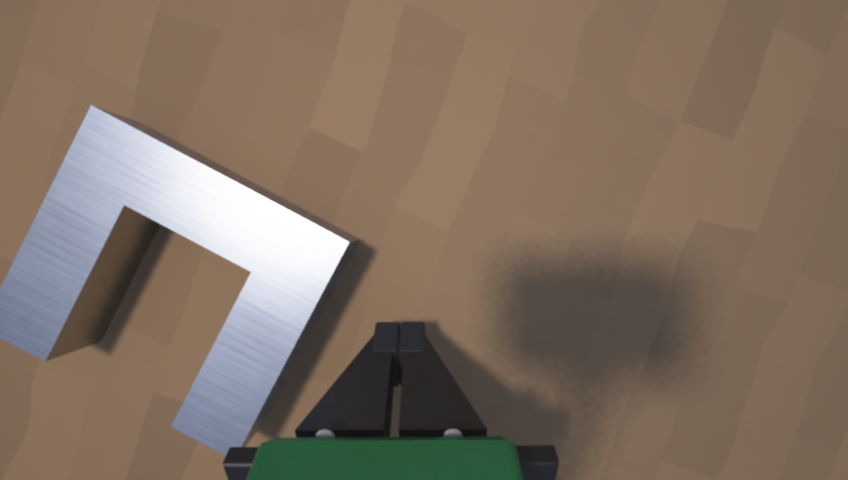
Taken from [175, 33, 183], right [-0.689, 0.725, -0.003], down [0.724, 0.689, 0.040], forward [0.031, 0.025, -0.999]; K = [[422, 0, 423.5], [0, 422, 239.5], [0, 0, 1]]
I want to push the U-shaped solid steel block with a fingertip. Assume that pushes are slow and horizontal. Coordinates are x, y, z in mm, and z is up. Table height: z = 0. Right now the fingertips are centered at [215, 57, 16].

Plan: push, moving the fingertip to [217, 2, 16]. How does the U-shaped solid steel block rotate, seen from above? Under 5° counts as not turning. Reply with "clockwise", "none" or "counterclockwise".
counterclockwise
